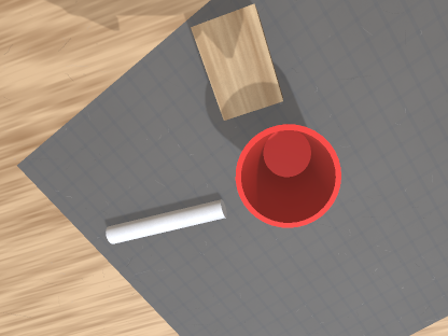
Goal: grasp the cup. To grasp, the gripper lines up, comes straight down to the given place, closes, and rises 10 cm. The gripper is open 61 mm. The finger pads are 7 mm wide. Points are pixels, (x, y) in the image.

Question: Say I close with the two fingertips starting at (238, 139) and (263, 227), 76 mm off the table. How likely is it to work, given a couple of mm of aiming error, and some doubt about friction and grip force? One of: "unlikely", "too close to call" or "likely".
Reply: too close to call
